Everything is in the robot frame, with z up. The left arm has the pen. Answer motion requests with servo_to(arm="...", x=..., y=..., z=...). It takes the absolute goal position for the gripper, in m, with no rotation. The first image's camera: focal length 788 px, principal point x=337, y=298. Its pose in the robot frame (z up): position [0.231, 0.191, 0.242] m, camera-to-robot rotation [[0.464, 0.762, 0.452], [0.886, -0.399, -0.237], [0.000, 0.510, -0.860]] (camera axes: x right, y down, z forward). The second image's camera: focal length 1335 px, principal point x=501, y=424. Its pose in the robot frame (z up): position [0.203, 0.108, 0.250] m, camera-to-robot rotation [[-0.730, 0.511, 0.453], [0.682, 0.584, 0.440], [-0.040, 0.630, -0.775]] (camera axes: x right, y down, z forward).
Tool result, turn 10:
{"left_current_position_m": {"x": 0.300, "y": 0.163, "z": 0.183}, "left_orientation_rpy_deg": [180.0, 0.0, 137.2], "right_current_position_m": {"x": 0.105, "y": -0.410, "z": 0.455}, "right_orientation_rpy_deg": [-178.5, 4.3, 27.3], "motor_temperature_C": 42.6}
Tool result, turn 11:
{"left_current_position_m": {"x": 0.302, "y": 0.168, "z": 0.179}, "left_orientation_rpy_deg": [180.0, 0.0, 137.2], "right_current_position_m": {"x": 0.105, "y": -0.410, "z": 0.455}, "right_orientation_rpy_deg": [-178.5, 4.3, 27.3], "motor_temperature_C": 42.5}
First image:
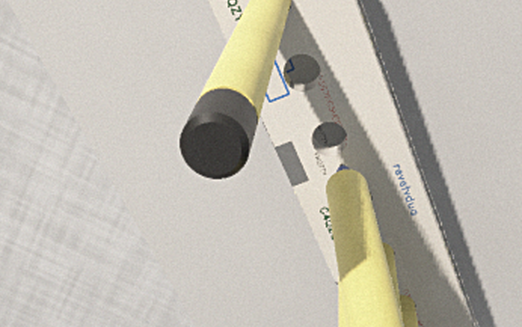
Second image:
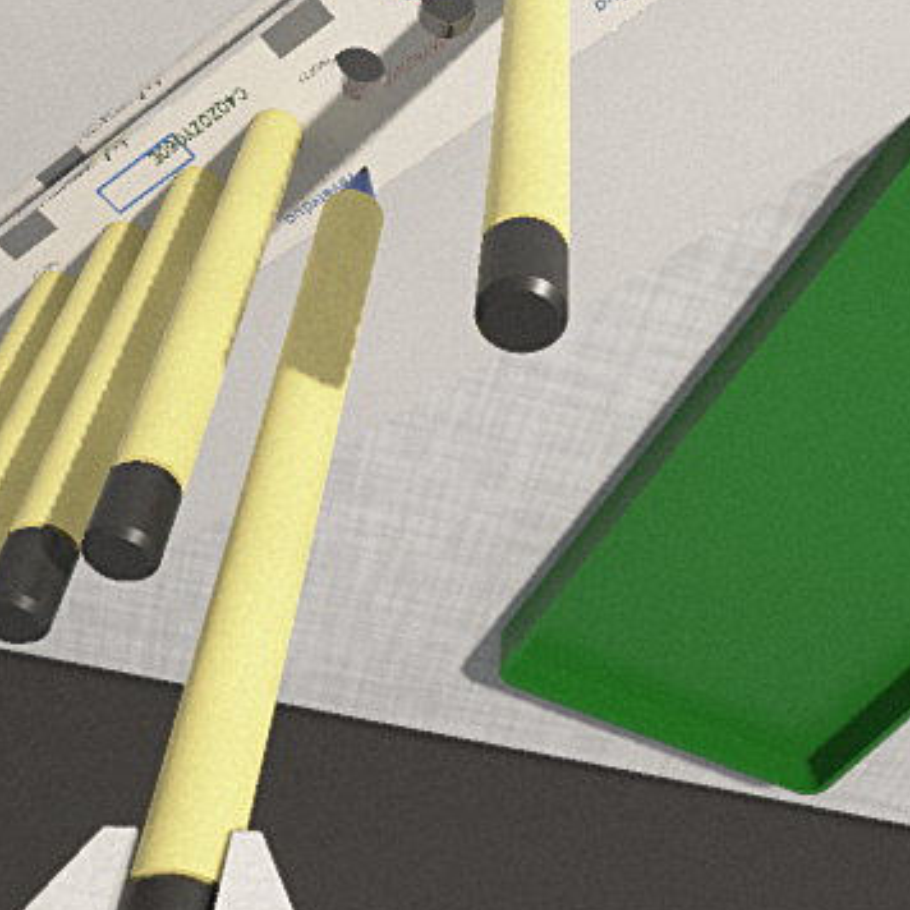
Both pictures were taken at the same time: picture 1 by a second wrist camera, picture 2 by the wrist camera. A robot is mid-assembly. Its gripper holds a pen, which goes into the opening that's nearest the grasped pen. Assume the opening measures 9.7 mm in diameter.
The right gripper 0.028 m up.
servo_to(arm="right", x=0.105, y=-0.410, z=0.483)

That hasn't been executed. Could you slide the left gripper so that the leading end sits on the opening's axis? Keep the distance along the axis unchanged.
servo_to(arm="left", x=0.304, y=0.163, z=0.179)
